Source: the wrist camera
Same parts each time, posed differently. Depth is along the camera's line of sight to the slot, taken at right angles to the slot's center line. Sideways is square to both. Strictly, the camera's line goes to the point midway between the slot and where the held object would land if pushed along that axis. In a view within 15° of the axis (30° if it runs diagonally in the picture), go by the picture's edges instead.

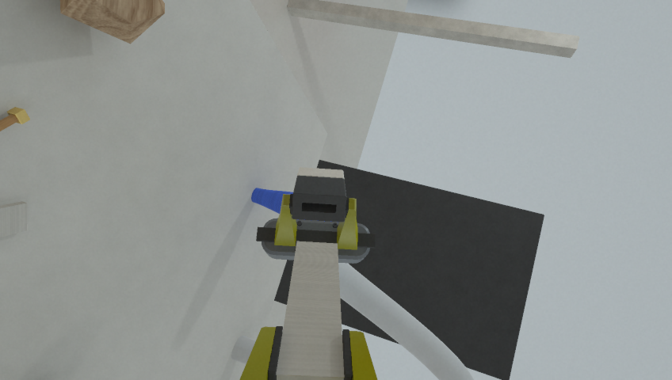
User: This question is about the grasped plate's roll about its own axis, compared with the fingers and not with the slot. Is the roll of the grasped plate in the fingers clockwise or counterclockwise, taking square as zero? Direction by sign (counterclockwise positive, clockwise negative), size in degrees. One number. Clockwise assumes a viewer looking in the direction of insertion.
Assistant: 0
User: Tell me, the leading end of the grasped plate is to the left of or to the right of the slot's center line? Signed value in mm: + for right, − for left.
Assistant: 0.0
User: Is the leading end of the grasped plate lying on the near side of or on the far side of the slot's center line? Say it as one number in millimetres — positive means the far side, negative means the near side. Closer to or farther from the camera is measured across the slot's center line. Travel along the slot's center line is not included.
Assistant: 0.0
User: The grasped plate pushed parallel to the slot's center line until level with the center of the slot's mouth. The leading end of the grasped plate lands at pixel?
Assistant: (319, 207)

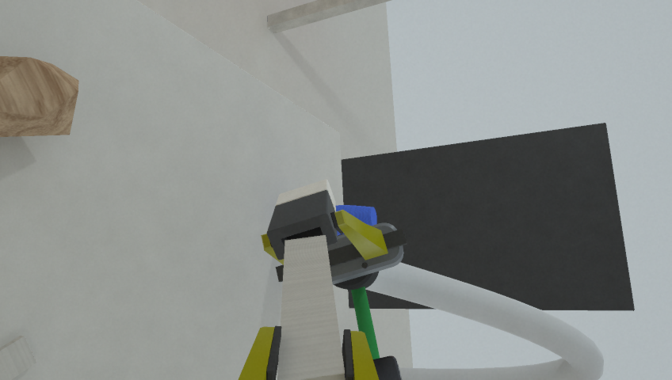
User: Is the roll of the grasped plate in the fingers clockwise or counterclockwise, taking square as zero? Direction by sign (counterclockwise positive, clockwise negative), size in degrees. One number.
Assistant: +10
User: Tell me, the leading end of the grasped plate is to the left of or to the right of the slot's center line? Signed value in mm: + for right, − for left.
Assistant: +2.2
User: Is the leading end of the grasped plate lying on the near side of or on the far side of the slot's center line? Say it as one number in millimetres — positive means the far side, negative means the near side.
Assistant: -1.4
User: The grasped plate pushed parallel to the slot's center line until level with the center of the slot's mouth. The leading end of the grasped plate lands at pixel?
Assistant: (306, 235)

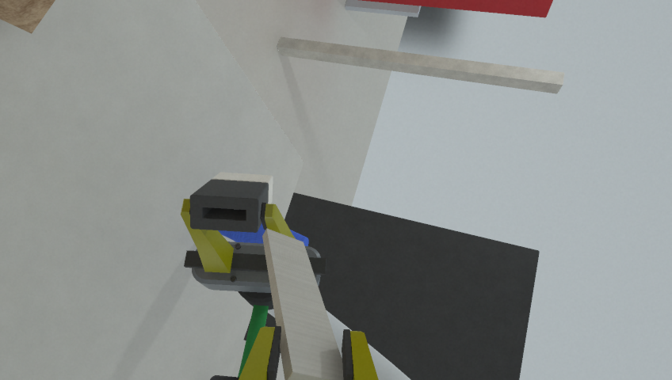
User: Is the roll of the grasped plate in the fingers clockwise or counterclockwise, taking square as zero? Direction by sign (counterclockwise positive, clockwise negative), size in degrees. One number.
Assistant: -26
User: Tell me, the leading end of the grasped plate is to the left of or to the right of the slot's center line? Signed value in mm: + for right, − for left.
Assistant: +31.2
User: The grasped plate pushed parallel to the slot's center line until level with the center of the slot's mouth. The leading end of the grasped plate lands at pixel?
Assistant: (283, 236)

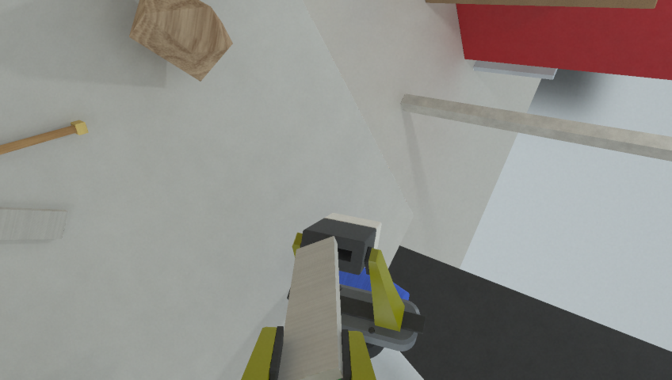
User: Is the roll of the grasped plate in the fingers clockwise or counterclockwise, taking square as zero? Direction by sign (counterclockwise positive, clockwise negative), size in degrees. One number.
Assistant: +26
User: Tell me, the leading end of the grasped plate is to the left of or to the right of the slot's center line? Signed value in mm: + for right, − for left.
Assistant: -6.0
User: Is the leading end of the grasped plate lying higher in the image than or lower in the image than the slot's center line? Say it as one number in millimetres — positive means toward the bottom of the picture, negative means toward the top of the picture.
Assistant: -3.9
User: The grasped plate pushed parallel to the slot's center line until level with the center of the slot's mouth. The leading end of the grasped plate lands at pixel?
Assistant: (319, 243)
